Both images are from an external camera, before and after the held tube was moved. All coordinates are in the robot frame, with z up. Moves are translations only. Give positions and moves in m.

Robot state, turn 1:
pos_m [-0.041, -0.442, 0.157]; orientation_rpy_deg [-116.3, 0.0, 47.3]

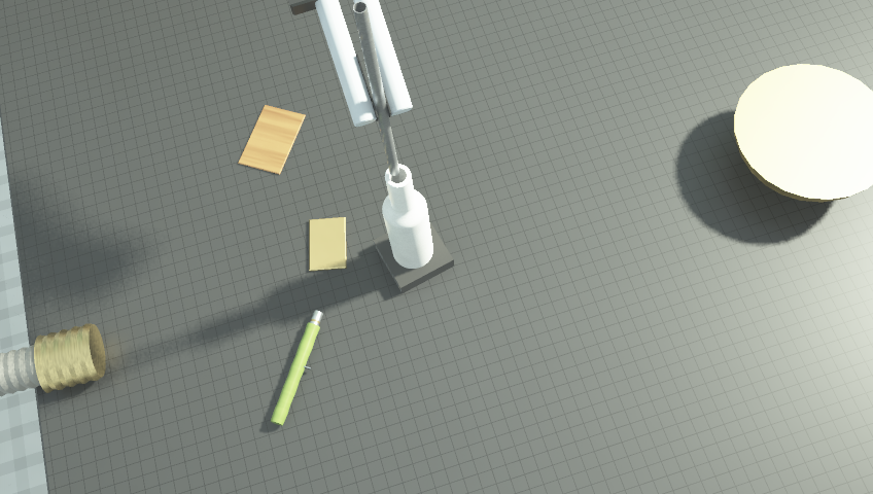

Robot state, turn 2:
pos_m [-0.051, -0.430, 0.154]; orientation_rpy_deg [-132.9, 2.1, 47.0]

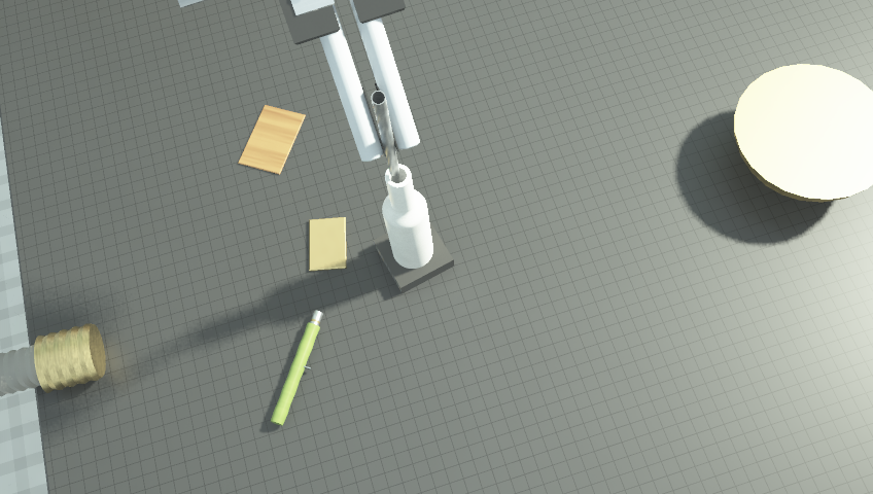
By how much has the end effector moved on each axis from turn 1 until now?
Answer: [-0.010, 0.012, -0.003]
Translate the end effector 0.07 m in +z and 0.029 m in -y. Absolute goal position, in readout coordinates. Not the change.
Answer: [-0.051, -0.459, 0.224]
